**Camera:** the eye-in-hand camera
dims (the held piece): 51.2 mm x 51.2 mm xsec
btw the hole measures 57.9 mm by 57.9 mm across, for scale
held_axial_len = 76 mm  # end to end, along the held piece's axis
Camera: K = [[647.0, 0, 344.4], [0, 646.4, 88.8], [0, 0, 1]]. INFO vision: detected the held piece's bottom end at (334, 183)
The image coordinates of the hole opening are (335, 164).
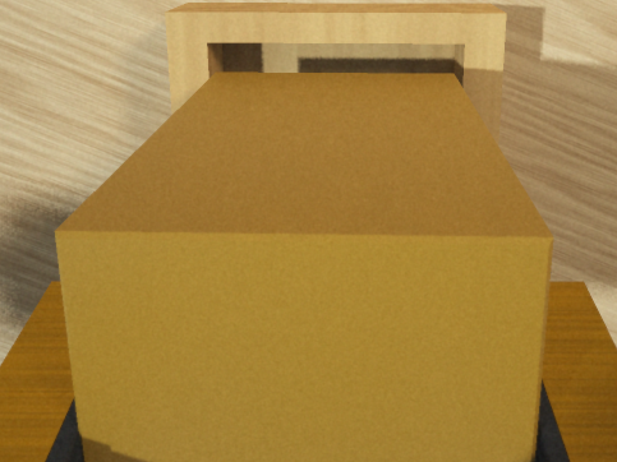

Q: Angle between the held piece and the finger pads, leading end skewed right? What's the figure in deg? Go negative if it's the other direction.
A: 1.7
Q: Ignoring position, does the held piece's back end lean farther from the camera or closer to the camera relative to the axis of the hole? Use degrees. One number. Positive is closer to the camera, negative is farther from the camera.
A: -0.2
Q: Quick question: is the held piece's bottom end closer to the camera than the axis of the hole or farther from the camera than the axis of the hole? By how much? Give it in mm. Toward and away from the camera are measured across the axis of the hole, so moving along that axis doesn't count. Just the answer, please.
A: farther, 1.7 mm
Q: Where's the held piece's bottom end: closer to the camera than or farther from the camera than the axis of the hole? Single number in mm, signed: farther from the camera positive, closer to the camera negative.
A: 1.7
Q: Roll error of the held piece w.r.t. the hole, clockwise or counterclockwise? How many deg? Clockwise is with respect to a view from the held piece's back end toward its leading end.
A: 0.0°
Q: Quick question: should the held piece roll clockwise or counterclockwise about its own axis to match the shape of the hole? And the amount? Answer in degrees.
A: 0.0°
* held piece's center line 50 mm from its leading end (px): (320, 311)
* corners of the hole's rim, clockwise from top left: (207, 42), (464, 43), (454, 277), (219, 273)
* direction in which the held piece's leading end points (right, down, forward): [0.03, -0.24, 0.97]
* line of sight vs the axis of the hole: 20.8°
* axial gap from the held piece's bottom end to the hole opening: 7.1 mm
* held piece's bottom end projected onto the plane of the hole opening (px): (336, 171)
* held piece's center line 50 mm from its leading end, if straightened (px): (319, 310)
